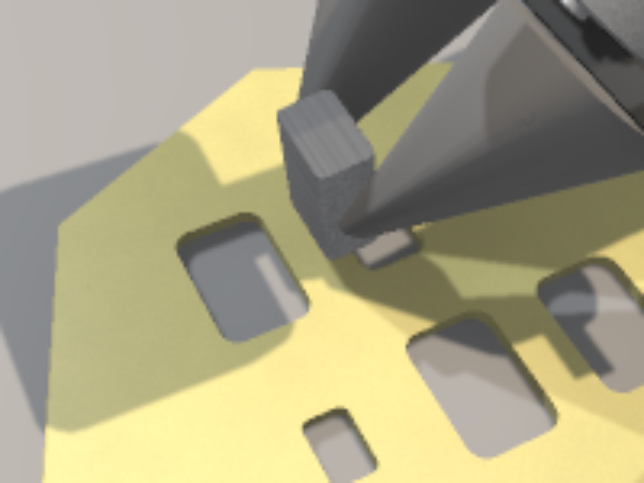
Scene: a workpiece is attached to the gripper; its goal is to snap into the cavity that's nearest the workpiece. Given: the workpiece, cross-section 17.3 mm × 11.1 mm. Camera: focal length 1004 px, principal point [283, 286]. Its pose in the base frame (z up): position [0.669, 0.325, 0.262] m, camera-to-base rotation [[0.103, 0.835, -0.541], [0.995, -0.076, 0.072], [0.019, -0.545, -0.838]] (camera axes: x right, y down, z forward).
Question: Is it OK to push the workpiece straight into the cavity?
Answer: No. Tilt the workpiece's rear end 7° to the right and 3° further from the camera, pivoting on its bottom. Shift the workpiece 8 mm to the right and 5 mm further from the camera. Then push it straight in.

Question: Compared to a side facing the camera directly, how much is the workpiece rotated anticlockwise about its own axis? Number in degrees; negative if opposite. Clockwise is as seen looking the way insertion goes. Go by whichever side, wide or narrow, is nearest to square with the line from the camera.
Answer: 22

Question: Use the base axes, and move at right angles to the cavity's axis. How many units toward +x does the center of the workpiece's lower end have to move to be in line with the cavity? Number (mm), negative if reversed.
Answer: -3

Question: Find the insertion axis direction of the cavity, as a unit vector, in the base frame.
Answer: [0.00, 0.00, -1.00]

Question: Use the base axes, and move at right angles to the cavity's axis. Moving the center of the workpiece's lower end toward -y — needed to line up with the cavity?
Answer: no

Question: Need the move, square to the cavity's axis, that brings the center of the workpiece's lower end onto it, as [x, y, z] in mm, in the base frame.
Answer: [-2.8, 8.5, 0.0]

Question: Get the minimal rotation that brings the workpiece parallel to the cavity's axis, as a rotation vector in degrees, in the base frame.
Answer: [-7, -1, 0]
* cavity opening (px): [373, 222]
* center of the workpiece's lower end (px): [333, 218]
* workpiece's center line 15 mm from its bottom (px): [328, 169]
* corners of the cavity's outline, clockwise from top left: [321, 198], [377, 176], [426, 246], [368, 270]
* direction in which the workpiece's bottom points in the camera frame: [0.11, 0.52, 0.85]
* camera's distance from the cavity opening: 20.0 cm
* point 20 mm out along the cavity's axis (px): [383, 155]
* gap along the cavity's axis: 6 mm
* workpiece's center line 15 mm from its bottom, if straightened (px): [339, 167]
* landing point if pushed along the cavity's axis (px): [332, 236]
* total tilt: 7°
